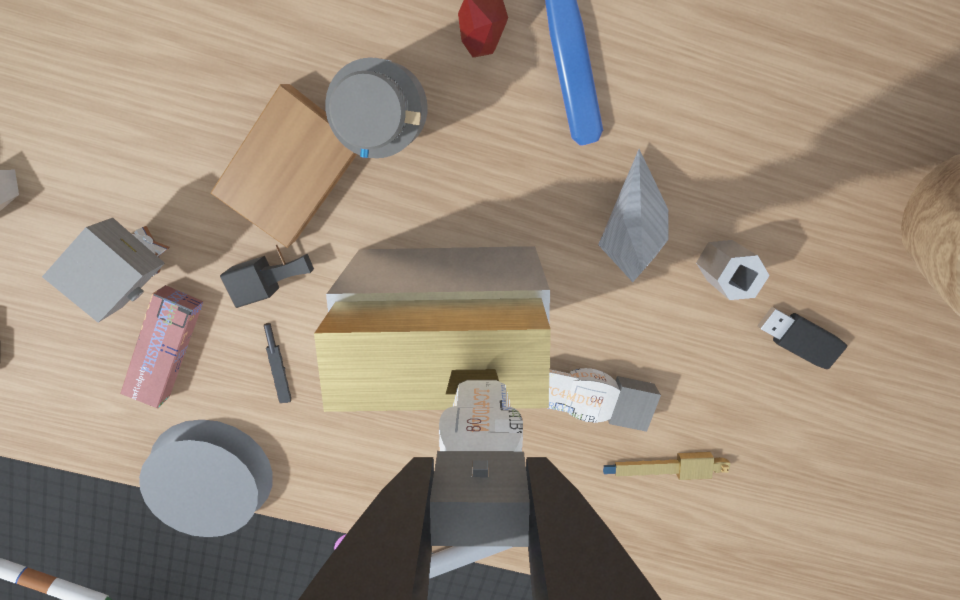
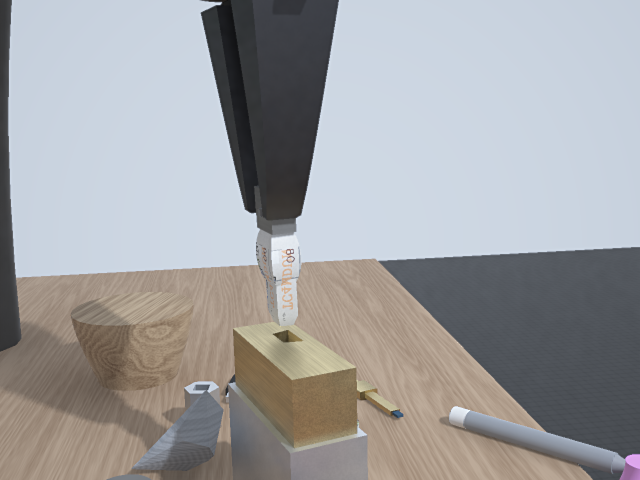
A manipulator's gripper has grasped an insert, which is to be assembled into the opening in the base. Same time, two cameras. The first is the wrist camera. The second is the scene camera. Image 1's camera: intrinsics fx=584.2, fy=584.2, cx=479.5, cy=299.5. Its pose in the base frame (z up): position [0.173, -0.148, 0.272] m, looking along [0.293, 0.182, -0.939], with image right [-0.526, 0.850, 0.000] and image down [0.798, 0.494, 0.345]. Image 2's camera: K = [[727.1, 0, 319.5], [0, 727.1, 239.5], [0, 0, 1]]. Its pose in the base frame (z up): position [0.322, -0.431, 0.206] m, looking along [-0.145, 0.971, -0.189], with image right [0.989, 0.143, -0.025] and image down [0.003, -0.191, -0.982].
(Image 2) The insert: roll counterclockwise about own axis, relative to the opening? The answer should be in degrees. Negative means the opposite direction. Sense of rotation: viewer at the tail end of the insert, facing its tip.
-1
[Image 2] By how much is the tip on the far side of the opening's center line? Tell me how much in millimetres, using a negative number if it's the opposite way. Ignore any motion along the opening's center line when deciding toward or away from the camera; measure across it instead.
2
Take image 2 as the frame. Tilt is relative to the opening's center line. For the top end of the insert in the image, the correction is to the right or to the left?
right
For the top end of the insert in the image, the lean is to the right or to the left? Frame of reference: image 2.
left
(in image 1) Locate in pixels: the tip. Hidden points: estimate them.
(482, 388)
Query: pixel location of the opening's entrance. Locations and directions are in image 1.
(473, 381)
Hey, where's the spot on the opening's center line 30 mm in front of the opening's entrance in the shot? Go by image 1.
(472, 430)
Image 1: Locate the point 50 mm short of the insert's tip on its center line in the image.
(480, 480)
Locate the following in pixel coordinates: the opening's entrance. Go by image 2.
(286, 336)
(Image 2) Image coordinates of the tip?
(282, 322)
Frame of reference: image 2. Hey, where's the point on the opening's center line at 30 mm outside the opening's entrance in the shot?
(284, 276)
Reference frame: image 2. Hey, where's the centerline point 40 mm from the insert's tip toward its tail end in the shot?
(277, 242)
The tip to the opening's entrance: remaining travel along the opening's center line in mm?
7 mm
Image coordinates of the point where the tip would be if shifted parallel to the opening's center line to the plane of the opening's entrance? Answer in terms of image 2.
(283, 335)
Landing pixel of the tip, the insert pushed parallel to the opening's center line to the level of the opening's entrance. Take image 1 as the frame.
(482, 379)
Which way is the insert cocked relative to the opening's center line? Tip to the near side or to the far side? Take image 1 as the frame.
Far side
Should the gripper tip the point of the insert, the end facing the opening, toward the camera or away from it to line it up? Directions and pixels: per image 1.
Toward the camera
